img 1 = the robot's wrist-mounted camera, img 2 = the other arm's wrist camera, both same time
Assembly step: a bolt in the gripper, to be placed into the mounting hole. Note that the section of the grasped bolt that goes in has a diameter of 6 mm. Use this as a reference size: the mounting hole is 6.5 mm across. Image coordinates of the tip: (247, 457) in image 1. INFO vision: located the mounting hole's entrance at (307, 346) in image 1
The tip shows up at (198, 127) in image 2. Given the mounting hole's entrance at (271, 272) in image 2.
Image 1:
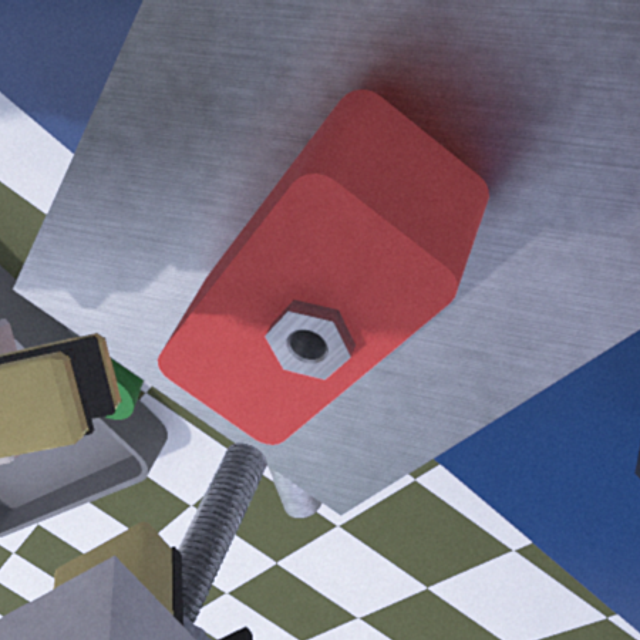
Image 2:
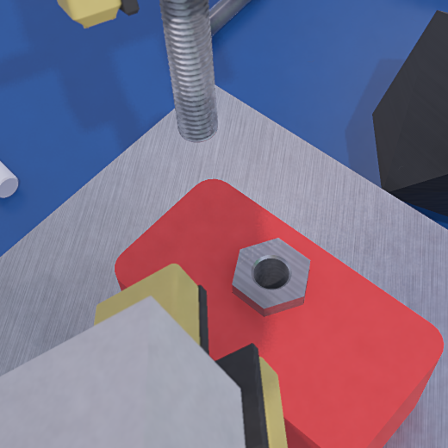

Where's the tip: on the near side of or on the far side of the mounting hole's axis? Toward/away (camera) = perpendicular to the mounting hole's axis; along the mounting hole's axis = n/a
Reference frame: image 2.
Far side

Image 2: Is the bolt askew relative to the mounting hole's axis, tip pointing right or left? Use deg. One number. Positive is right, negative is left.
0

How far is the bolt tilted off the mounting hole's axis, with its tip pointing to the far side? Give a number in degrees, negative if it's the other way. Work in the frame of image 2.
0
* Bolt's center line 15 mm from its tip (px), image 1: (206, 542)
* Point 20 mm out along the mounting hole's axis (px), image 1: (268, 429)
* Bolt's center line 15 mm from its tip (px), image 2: (189, 50)
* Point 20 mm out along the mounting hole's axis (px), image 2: (272, 209)
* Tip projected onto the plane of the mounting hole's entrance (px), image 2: (212, 254)
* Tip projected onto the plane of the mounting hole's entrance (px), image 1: (323, 295)
